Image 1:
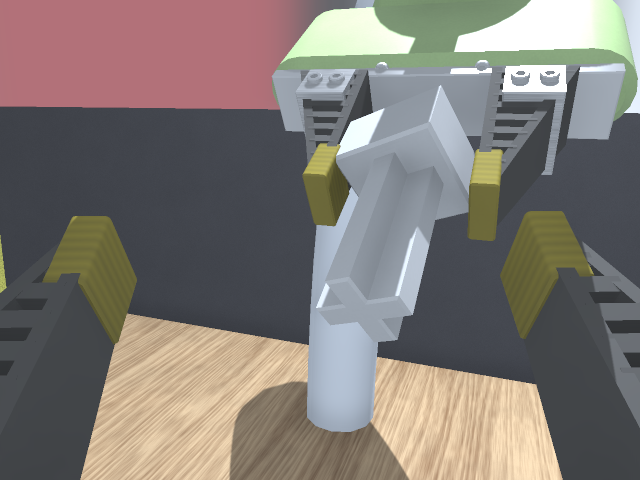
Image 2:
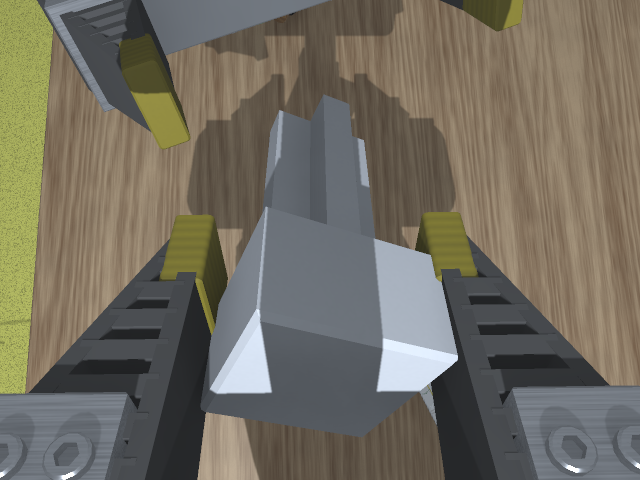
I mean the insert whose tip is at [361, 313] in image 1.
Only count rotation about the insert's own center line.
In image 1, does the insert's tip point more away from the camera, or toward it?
Toward

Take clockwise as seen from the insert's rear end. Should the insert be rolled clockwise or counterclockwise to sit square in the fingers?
Counterclockwise
